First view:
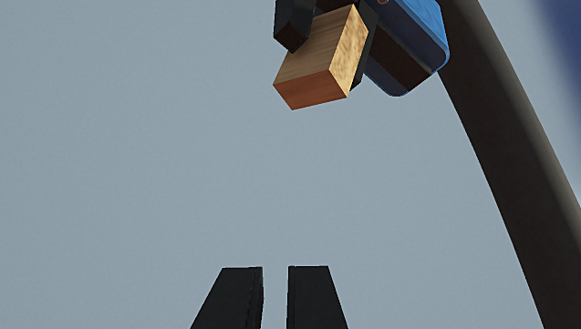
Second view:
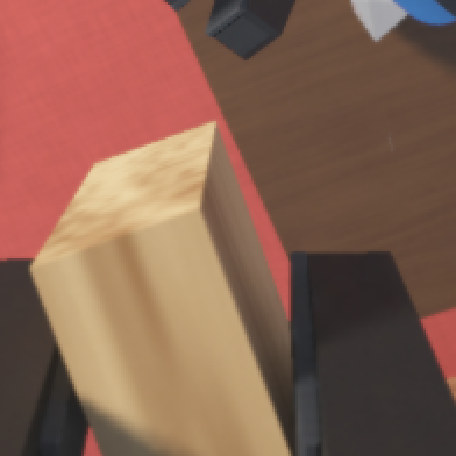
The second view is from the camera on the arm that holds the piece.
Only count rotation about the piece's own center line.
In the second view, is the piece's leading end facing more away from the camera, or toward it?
away
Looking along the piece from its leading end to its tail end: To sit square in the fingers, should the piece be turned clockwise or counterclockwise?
counterclockwise
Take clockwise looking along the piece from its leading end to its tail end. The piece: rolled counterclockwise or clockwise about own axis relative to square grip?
clockwise
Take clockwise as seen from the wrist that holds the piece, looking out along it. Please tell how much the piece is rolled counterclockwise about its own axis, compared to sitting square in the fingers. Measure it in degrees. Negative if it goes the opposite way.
+19
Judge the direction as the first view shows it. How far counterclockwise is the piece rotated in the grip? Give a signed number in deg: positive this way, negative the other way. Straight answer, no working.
-19
